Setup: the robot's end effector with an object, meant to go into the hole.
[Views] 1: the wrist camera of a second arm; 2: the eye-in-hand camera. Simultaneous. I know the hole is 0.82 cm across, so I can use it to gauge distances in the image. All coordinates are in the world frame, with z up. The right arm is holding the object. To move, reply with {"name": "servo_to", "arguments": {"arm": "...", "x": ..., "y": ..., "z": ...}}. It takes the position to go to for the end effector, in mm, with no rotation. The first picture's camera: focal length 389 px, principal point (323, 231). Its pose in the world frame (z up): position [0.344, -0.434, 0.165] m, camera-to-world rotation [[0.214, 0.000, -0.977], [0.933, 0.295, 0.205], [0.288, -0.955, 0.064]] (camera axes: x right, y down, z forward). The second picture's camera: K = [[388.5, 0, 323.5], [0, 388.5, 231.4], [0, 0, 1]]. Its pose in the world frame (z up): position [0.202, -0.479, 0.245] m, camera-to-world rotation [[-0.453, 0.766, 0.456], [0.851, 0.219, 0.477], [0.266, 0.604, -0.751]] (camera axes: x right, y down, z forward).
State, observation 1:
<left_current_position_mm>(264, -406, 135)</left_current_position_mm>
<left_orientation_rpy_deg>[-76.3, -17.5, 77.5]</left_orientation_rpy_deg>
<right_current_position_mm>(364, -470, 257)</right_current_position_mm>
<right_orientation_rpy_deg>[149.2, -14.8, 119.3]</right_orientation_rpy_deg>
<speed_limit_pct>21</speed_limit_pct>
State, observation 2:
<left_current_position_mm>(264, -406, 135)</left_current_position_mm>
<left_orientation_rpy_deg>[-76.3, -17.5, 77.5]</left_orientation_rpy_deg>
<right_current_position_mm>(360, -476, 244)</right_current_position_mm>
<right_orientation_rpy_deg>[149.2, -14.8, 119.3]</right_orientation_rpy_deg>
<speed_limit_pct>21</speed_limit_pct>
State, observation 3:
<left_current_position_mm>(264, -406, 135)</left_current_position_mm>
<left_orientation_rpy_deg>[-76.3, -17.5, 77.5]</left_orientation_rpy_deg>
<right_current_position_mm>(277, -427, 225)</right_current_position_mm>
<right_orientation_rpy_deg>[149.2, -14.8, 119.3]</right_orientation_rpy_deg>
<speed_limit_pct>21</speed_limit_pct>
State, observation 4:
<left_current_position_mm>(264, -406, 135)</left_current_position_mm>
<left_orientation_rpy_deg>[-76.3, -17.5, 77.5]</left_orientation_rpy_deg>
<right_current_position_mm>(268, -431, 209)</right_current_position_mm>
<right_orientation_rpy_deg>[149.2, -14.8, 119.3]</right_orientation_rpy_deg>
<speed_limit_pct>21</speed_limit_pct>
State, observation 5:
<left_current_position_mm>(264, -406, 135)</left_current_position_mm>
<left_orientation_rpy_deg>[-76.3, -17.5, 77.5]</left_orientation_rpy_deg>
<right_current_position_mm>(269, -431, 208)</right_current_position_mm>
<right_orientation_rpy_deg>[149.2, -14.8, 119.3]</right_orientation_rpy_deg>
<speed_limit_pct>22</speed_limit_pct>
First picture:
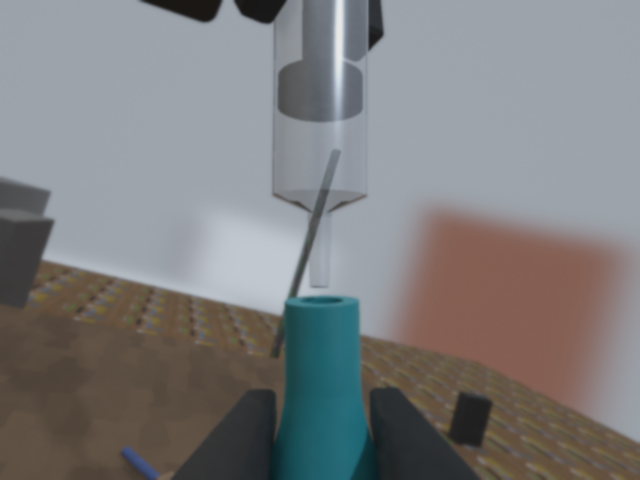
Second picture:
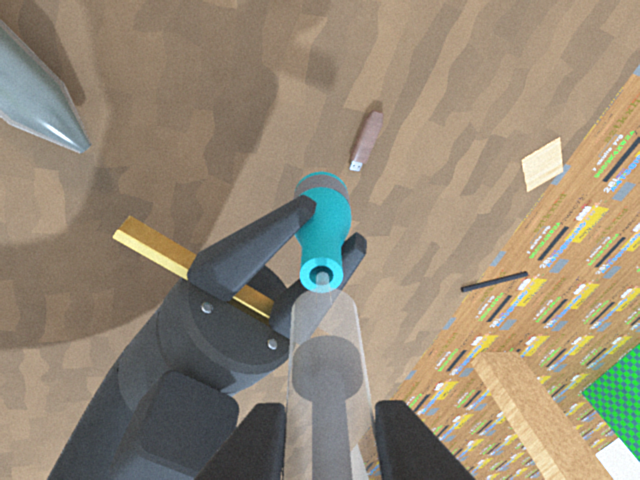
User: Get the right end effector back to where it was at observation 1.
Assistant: {"name": "servo_to", "arguments": {"arm": "right", "x": 364, "y": -470, "z": 257}}
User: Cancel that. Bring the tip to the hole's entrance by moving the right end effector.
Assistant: {"name": "servo_to", "arguments": {"arm": "right", "x": 270, "y": -430, "z": 206}}
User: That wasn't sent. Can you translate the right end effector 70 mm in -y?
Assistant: {"name": "servo_to", "arguments": {"arm": "right", "x": 269, "y": -501, "z": 208}}
